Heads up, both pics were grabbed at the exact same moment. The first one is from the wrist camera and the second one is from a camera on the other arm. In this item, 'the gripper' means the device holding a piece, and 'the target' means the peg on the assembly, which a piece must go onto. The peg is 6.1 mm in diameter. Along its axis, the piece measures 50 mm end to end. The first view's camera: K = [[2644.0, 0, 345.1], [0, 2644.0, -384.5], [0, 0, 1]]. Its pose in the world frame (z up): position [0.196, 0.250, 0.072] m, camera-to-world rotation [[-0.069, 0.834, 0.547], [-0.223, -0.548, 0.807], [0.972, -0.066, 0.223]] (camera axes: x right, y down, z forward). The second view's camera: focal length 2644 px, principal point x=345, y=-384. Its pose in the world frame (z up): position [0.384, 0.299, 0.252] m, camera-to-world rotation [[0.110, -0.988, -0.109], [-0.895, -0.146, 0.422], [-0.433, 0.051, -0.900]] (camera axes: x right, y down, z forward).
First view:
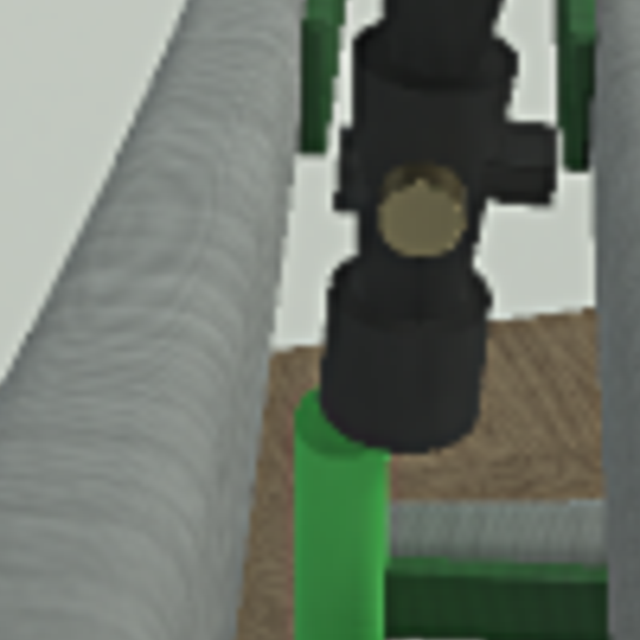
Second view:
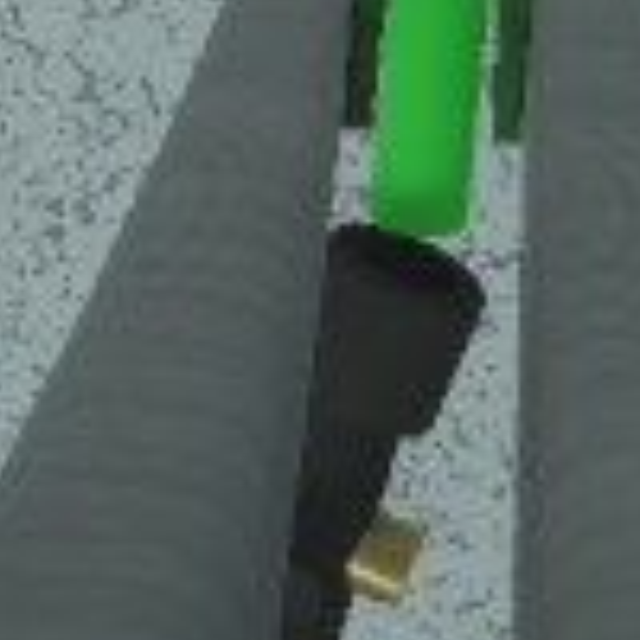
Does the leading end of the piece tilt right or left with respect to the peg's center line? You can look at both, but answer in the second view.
Right
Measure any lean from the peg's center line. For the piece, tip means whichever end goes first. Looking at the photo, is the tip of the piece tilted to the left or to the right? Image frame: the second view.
To the right.
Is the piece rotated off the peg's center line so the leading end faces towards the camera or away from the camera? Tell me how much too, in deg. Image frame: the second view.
1.5° away
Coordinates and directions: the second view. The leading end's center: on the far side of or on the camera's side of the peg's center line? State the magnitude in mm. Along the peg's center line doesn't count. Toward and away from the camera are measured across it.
3.6 mm to the camera's side
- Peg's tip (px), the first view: x=341, y=419
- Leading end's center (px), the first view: x=398, y=408
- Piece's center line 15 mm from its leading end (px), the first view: x=420, y=199
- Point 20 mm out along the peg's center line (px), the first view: x=345, y=198
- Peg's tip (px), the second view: x=418, y=217
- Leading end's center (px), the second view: x=409, y=263
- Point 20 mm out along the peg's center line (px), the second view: x=389, y=520
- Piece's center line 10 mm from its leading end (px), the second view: x=347, y=409
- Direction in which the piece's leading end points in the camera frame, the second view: [0.37, -0.92, -0.15]
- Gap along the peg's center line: 1.5 mm
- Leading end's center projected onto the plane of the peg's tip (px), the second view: x=411, y=239
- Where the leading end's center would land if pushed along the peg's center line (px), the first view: x=397, y=424
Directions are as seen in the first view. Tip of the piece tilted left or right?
Left
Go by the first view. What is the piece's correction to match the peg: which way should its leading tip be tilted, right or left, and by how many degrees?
Right, 3.8 degrees
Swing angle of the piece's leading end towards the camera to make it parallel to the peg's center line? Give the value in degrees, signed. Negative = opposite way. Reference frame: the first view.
-16.4
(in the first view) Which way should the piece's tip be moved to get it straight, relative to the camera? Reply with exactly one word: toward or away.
away
